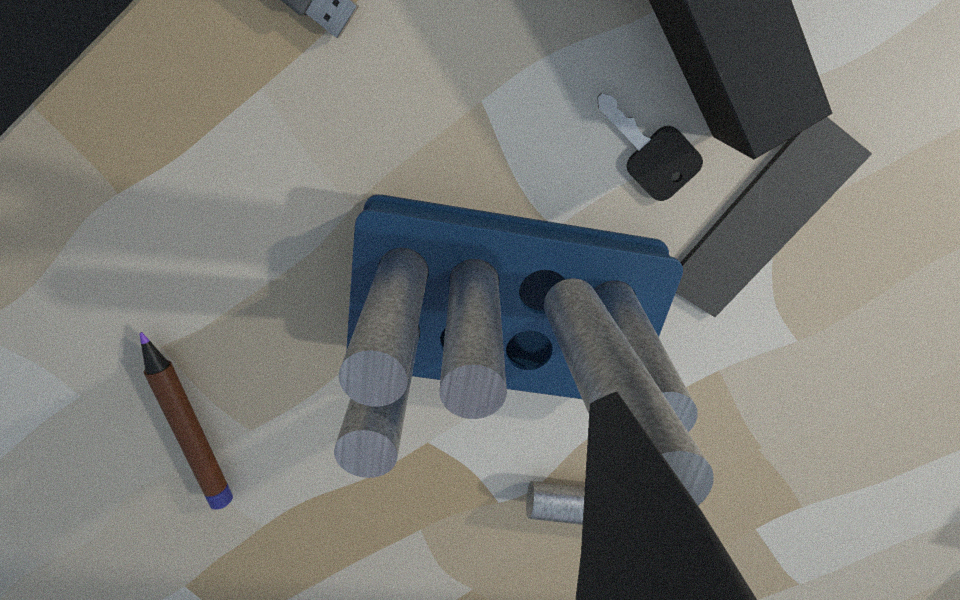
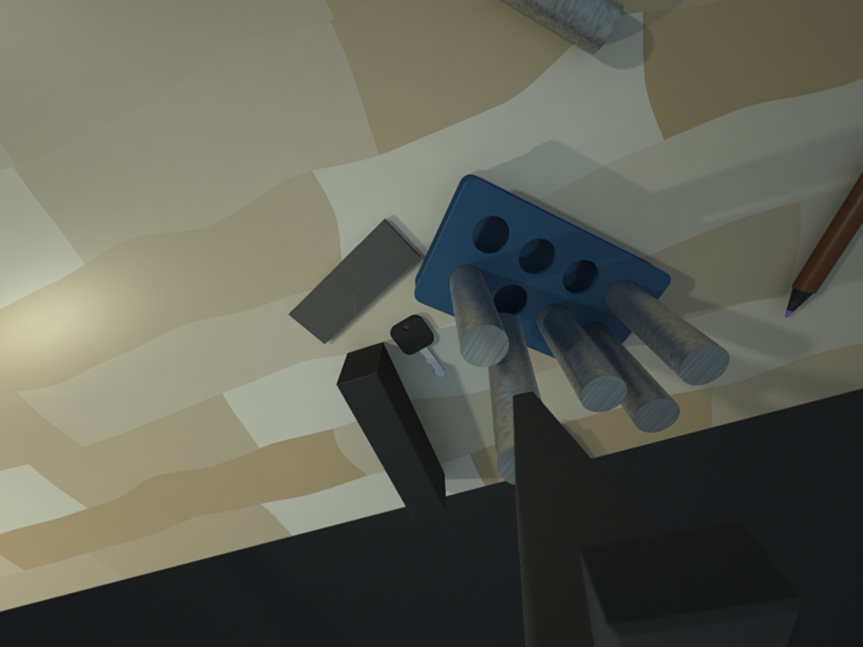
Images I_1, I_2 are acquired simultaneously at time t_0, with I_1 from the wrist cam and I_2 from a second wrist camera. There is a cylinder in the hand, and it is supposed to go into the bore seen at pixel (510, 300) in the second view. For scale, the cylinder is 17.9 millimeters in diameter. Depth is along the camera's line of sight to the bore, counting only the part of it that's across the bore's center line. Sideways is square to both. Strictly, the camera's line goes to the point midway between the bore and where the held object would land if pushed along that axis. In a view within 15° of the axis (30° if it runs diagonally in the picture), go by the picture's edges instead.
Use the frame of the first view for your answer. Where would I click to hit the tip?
(570, 303)

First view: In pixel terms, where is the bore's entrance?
(543, 292)

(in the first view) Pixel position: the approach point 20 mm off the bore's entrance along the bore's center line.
(549, 318)

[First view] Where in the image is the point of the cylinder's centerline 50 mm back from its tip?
(616, 388)

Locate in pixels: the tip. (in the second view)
(502, 329)

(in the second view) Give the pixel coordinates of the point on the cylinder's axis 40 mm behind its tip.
(511, 377)

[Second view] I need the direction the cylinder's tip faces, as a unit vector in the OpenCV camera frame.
[0.09, -0.49, 0.87]

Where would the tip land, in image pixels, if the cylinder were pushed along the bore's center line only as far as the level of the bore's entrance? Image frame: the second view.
(495, 310)

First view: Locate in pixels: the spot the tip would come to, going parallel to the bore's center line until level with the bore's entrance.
(561, 274)

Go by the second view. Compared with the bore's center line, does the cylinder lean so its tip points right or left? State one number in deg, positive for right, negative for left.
5.2

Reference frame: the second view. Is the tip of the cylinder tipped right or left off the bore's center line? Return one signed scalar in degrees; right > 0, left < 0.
5.2

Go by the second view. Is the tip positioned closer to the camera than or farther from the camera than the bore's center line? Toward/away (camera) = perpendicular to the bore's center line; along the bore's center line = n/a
Farther

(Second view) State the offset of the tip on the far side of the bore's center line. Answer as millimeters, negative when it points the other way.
1

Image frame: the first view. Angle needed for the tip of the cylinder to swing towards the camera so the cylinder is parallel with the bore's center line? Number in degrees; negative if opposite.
1.1
